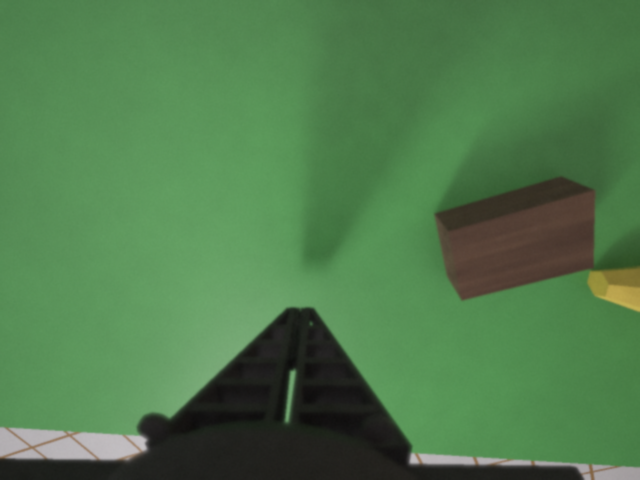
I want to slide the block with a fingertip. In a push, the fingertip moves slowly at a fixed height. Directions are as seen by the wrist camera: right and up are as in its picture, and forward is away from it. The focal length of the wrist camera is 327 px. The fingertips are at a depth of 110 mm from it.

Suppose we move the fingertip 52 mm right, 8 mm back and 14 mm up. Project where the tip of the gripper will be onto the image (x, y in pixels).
(465, 272)

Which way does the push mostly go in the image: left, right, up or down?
right

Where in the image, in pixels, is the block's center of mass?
(510, 239)

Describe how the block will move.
It slides, and turns counterclockwise by about 10° (seen from above).
